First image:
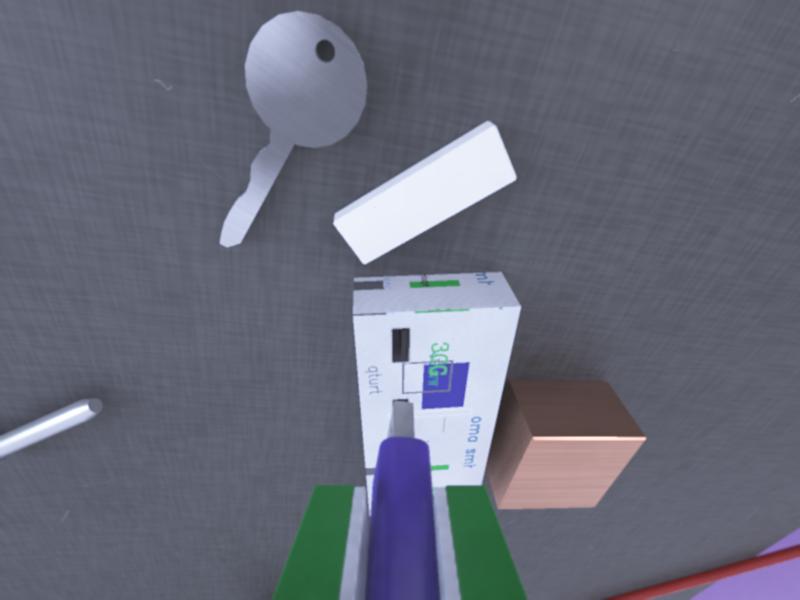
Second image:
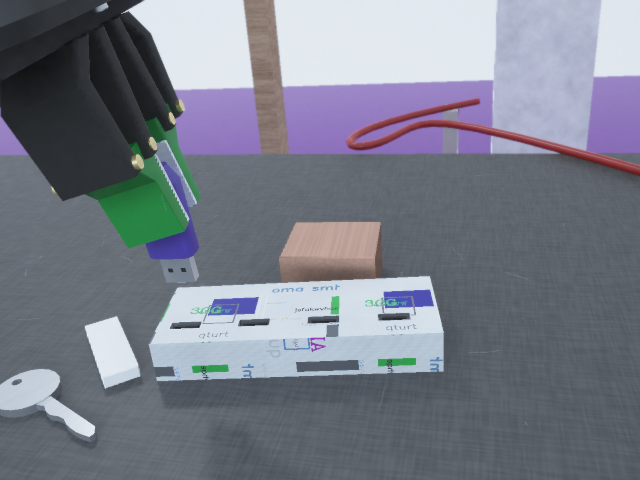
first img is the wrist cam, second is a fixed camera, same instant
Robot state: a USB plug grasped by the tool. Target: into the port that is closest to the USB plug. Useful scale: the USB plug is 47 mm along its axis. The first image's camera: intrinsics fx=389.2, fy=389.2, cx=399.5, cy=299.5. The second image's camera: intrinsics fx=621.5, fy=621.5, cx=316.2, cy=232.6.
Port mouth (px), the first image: [400, 345]
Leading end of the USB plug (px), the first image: [399, 419]
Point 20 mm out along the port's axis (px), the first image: [407, 403]
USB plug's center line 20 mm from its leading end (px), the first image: [399, 502]
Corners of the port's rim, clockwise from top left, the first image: [391, 328], [410, 327], [409, 361], [392, 362]
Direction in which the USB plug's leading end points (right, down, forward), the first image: [0.00, -0.52, 0.86]
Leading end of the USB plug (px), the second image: [183, 279]
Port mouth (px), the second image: [185, 325]
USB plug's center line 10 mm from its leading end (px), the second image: [176, 257]
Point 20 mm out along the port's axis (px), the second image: [177, 281]
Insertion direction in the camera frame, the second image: [0.08, 0.91, 0.41]
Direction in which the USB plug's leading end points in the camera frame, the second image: [0.15, 0.87, 0.47]
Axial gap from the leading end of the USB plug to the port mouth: 21.9 mm
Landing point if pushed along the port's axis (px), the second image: [192, 327]
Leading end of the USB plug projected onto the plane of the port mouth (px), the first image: [393, 354]
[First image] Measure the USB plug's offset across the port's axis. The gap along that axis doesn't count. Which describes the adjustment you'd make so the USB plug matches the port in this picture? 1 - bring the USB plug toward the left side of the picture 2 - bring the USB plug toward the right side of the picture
2
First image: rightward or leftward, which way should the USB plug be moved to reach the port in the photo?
rightward
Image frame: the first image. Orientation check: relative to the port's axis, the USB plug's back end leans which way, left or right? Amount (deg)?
4 deg left
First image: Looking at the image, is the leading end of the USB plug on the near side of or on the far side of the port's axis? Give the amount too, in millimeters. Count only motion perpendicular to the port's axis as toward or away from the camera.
2.9 mm to the far side
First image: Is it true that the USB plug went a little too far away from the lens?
Yes
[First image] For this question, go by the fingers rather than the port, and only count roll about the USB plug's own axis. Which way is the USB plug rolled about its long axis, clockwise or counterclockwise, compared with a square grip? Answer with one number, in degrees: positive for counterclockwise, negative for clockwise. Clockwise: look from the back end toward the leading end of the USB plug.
-9
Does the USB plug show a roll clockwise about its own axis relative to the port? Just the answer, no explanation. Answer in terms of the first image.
Yes
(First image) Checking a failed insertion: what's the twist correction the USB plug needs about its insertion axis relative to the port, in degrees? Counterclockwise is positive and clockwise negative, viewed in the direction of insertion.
9°
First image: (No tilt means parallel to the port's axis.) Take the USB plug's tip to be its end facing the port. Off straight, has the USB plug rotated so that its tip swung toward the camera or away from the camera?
Away from the camera
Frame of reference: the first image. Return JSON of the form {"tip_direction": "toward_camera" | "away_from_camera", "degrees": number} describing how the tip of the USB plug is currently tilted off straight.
{"tip_direction": "away_from_camera", "degrees": 4}
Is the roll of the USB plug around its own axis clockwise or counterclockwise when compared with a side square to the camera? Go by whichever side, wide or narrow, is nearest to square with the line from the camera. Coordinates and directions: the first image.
Clockwise
